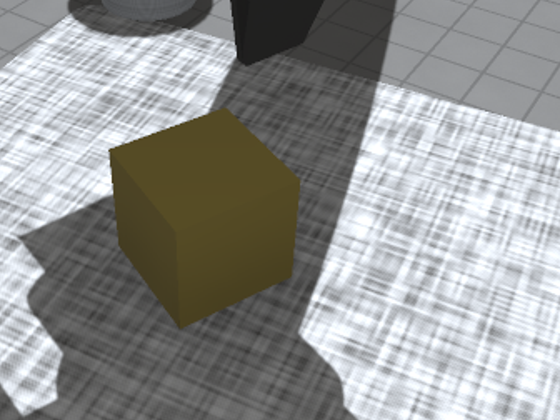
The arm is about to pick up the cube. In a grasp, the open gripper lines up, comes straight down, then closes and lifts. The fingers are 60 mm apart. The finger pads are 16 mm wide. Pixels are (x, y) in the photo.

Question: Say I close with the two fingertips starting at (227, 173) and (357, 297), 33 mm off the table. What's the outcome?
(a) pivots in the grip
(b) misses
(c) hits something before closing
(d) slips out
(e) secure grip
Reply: c
